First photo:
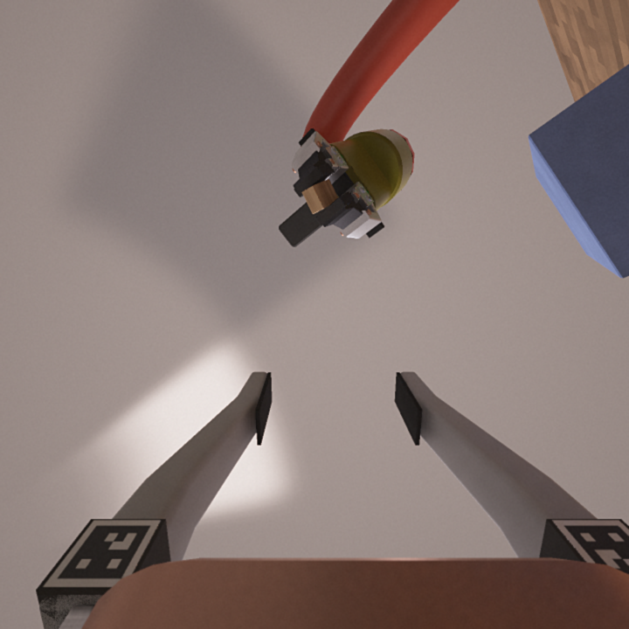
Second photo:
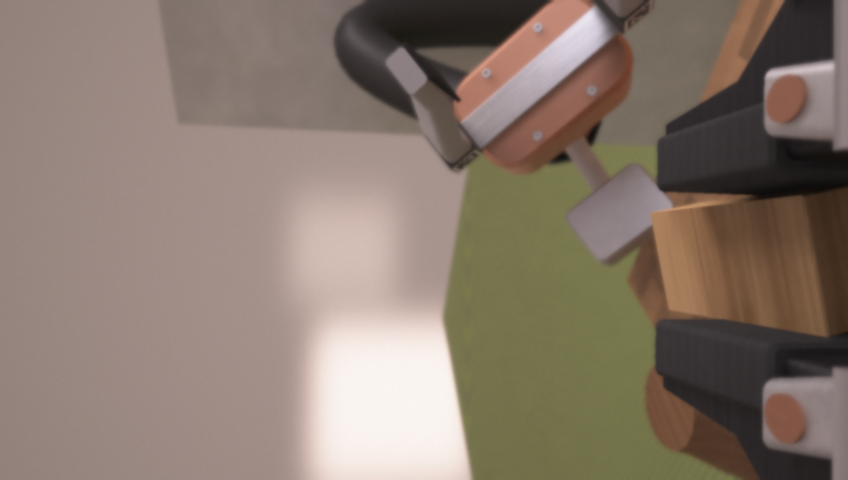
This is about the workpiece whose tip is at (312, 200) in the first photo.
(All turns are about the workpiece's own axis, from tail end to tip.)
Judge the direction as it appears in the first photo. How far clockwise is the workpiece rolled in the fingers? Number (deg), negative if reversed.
12
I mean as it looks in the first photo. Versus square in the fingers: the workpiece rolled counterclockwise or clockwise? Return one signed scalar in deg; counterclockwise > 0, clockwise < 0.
-12
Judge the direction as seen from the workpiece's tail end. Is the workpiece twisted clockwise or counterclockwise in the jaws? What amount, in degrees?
12 degrees counterclockwise
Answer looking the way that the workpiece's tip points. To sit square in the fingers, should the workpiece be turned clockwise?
yes
